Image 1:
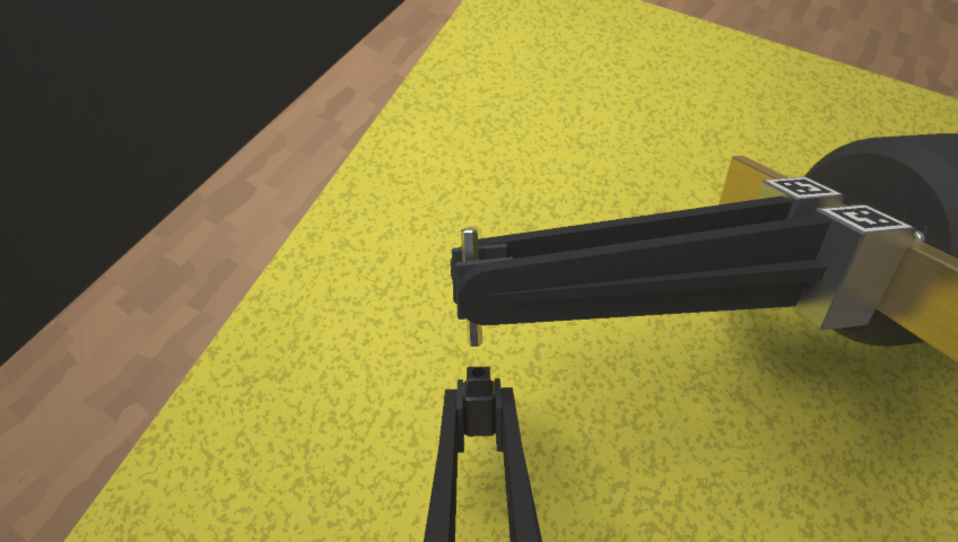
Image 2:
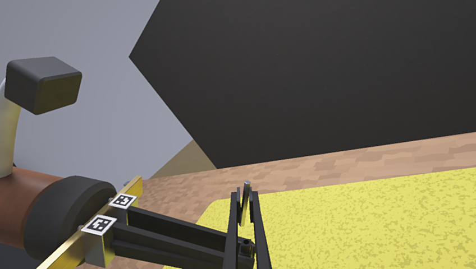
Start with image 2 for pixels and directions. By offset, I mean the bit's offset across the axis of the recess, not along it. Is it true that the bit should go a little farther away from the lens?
No
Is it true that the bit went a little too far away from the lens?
Yes
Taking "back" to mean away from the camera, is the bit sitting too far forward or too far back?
too far back
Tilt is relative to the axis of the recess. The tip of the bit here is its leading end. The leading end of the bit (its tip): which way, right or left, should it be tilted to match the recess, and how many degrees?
Right, 5°
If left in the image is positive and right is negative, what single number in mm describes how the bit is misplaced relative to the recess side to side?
+3.9 mm
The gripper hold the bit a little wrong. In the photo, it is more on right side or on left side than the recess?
Left side
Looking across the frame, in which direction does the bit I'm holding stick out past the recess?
To the left.
